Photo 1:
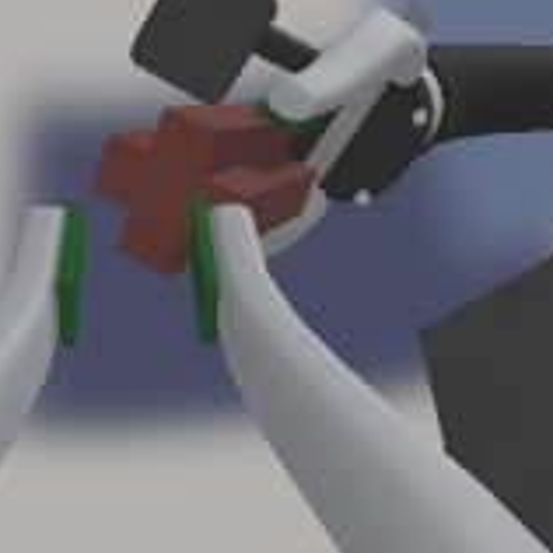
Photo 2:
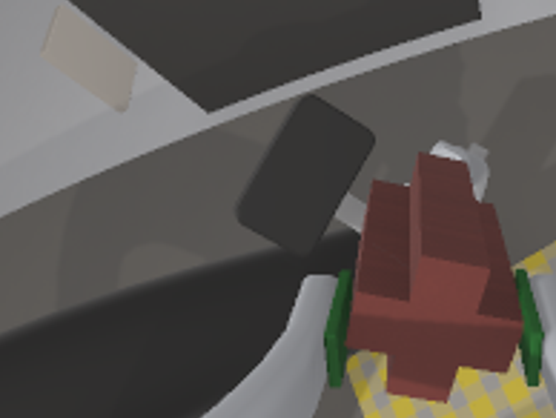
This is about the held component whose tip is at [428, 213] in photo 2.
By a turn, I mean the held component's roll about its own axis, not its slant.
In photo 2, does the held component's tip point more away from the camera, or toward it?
Away
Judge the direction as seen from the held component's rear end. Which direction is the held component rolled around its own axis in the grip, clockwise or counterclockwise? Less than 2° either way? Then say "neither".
Clockwise
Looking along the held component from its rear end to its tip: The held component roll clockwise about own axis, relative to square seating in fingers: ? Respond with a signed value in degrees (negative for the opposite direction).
14
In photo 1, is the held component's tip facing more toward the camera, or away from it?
Toward
